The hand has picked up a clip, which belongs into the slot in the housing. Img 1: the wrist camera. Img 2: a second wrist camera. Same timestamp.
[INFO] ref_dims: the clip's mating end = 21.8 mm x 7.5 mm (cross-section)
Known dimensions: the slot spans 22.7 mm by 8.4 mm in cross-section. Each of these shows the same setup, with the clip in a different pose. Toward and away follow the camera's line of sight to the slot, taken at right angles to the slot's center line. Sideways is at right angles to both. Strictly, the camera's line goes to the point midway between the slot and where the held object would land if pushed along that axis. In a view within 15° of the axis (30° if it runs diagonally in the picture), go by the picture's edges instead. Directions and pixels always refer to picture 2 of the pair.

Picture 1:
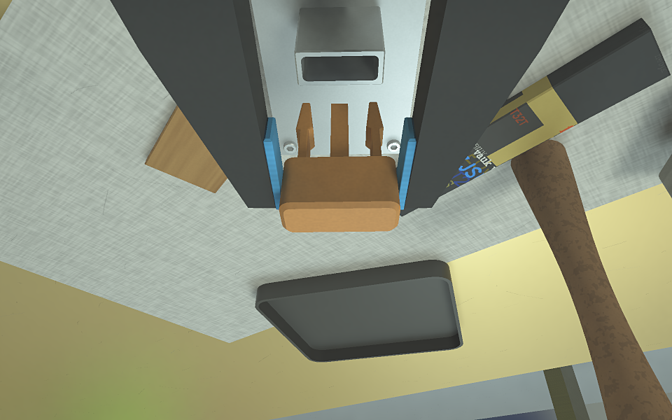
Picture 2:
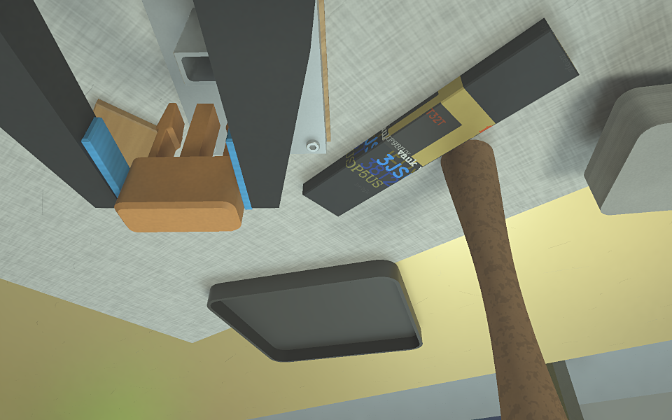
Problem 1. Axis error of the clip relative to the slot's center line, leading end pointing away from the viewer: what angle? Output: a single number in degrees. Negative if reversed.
0

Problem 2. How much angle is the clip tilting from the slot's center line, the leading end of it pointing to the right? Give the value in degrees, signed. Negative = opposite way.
0

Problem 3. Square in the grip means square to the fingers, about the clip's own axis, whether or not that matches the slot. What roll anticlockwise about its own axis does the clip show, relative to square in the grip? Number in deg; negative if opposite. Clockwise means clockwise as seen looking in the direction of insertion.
1
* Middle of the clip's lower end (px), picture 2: (209, 113)

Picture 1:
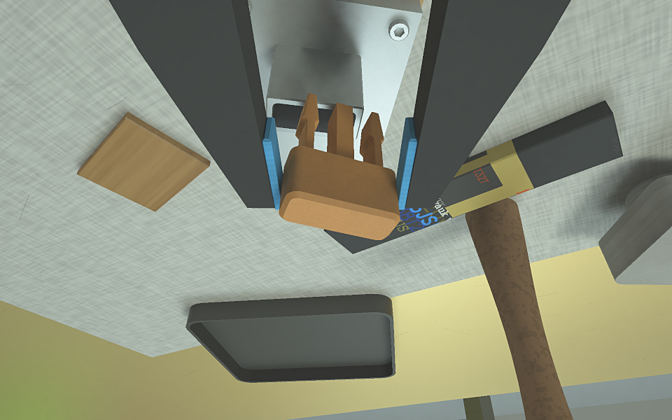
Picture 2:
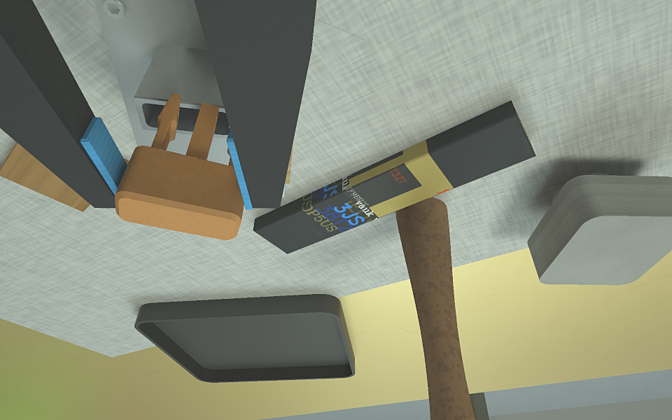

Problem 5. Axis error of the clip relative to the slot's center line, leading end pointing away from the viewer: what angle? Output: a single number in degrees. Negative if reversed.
0

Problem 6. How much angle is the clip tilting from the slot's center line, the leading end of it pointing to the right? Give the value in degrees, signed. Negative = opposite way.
0

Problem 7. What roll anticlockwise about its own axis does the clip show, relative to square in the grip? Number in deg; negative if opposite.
-20
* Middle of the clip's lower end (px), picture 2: (209, 114)

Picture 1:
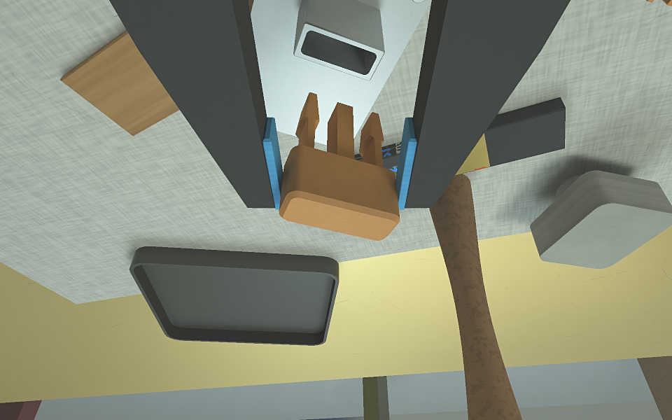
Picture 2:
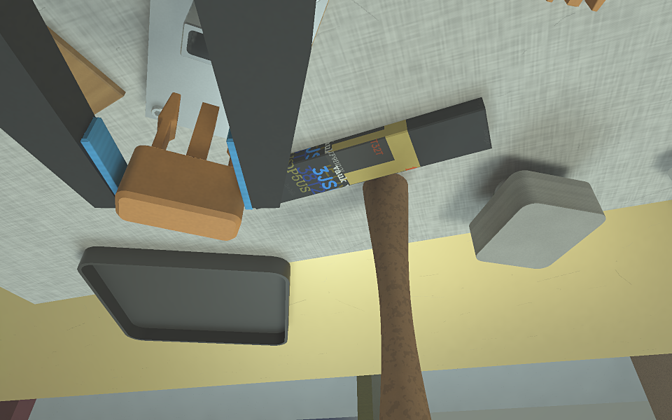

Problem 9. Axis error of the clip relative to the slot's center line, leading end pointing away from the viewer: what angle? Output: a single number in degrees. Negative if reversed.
0

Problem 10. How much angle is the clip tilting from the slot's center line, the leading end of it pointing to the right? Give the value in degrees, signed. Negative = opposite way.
0

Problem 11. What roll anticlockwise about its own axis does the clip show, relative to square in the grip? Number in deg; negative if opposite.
-21
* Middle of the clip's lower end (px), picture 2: (209, 113)

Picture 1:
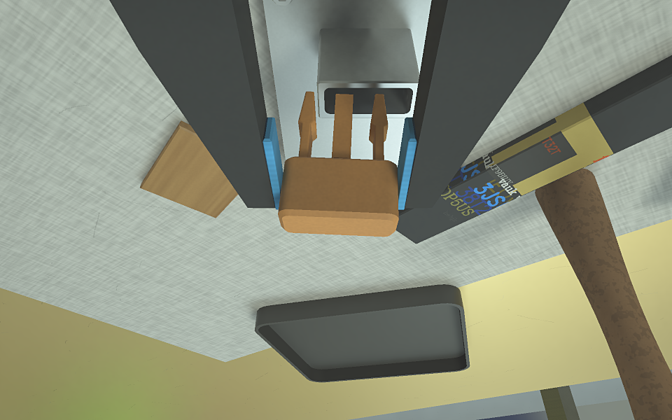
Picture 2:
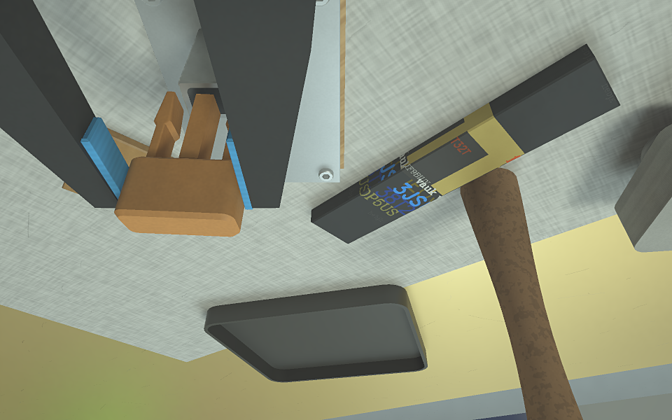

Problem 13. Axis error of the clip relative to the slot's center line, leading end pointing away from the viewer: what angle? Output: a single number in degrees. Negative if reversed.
-10

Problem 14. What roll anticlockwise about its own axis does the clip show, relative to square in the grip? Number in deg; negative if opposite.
0
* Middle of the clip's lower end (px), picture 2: (209, 103)

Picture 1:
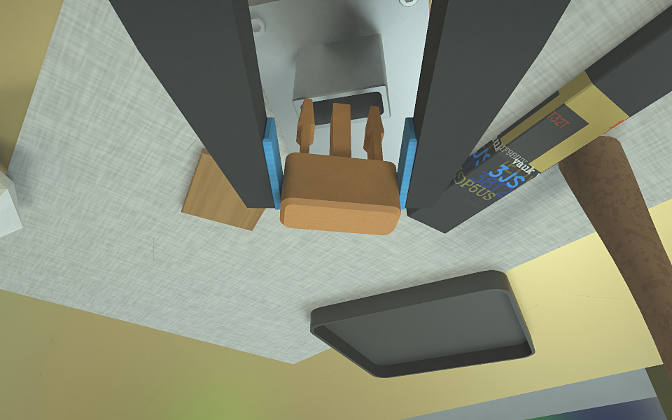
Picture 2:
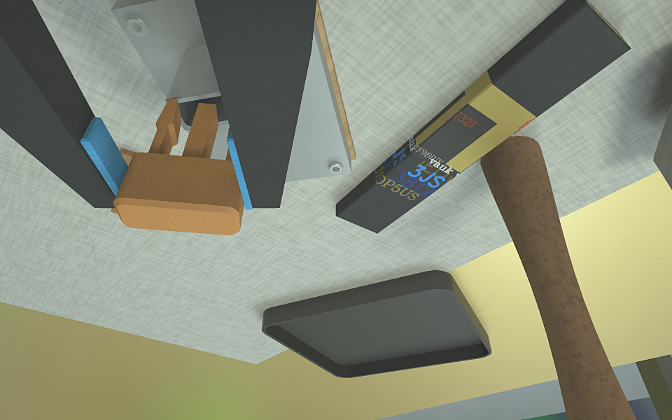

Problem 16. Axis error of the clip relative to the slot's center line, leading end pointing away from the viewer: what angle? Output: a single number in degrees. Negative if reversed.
0

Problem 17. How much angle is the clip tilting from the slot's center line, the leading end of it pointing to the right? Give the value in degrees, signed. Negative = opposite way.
0

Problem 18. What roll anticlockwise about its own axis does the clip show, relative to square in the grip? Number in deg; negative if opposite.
-8
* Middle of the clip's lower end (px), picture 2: (209, 113)

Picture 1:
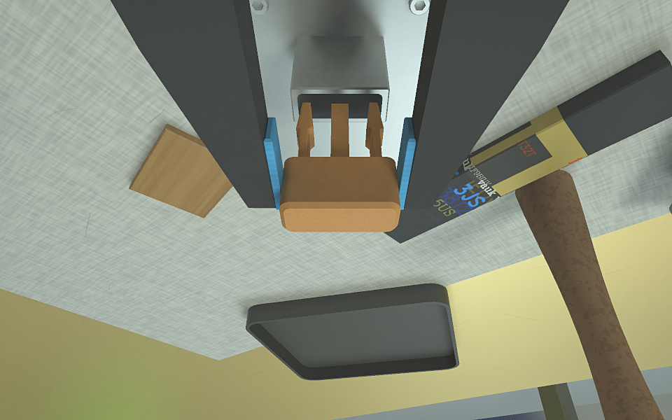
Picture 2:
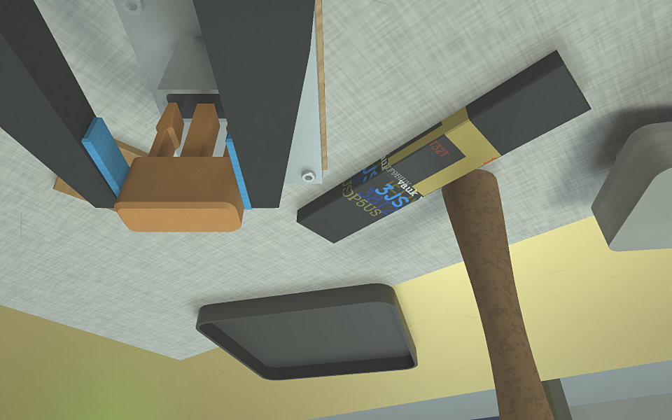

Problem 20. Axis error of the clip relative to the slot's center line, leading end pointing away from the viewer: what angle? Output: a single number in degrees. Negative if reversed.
0

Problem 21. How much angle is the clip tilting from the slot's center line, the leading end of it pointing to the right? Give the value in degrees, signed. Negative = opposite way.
0

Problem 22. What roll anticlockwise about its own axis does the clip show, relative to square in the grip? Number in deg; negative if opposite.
0
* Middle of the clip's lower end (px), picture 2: (209, 113)
